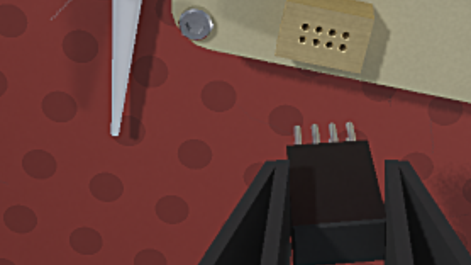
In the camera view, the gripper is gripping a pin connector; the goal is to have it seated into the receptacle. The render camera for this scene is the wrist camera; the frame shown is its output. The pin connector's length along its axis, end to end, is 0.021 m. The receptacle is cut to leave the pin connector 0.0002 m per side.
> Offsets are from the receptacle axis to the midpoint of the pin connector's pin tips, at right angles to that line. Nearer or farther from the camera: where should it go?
nearer
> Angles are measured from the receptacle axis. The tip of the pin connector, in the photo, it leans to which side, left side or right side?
left
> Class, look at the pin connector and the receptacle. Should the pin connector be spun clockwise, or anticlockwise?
clockwise
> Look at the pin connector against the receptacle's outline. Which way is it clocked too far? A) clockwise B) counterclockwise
B
